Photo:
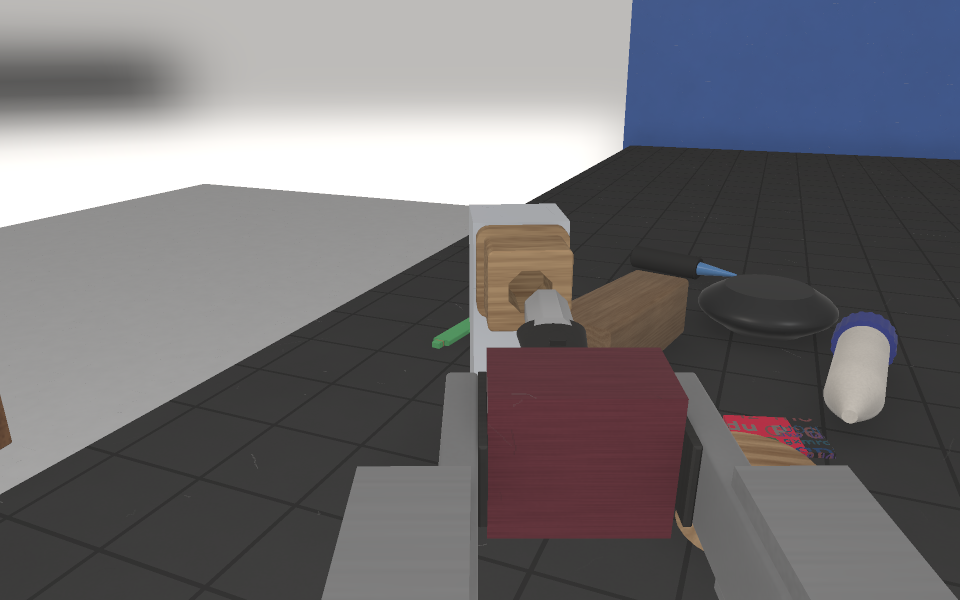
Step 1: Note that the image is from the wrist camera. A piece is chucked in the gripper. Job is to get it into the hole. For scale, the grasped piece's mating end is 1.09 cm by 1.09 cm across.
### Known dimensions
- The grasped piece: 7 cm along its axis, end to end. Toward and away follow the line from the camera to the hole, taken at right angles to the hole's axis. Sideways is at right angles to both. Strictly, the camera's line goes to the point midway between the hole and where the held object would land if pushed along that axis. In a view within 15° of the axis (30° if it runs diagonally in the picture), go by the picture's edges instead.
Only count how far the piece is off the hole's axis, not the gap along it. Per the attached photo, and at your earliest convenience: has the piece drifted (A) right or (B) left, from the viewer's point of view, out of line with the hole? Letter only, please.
A

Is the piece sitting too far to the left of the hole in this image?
No

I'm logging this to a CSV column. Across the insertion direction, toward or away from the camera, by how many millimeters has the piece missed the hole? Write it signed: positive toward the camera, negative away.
-5

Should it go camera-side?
Yes.

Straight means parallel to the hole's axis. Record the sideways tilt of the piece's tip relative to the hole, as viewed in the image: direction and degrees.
Right, 4°

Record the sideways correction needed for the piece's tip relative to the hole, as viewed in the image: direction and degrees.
Left, 4°

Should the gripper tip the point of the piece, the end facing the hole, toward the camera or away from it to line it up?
Away from it

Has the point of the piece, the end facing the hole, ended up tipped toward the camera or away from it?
Toward the camera

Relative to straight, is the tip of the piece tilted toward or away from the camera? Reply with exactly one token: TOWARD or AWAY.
TOWARD
